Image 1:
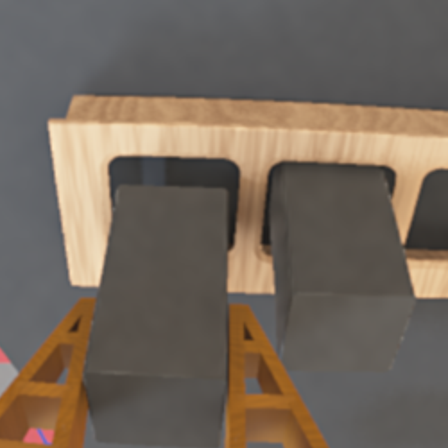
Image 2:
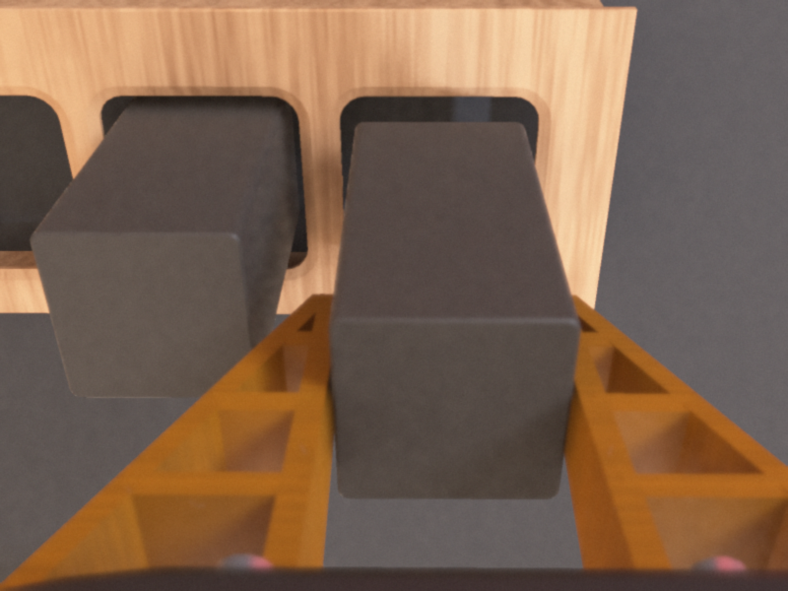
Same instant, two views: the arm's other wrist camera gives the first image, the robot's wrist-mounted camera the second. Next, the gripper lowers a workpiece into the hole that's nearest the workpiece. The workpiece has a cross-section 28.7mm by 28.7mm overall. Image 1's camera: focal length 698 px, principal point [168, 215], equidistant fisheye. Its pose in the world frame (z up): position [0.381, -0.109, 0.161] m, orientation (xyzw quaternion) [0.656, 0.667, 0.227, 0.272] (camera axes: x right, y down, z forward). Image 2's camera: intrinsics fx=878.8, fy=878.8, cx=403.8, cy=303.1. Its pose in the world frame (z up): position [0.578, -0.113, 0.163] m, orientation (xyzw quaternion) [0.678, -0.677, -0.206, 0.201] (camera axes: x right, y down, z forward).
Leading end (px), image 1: [172, 227]
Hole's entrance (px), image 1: [173, 210]
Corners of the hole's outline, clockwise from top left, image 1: [105, 156], [241, 160], [234, 258], [113, 253]
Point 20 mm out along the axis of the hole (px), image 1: [169, 261]
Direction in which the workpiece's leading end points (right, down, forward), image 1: [0.07, -0.66, 0.75]
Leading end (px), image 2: [438, 198]
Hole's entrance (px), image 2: [437, 190]
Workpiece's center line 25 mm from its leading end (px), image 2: [442, 271]
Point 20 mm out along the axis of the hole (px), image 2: [440, 244]
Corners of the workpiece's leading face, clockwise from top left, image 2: [354, 121], [525, 121], [513, 267], [359, 267]
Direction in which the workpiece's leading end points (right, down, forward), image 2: [0.01, -0.55, 0.83]
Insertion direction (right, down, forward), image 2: [0.01, -0.55, 0.83]
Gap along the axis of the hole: 5.6 mm
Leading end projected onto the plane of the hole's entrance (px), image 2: [437, 184]
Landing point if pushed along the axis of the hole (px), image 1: [174, 213]

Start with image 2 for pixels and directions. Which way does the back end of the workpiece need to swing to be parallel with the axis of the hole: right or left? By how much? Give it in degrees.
0°

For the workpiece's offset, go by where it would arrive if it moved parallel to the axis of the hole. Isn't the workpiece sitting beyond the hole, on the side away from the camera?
No

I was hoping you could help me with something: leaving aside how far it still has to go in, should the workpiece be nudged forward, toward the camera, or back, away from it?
back

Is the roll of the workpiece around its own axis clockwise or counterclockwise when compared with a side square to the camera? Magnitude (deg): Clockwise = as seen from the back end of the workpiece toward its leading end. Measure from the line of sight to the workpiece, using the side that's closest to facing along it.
4° clockwise

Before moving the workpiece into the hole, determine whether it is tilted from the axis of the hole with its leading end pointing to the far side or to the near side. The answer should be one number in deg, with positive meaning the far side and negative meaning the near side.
0
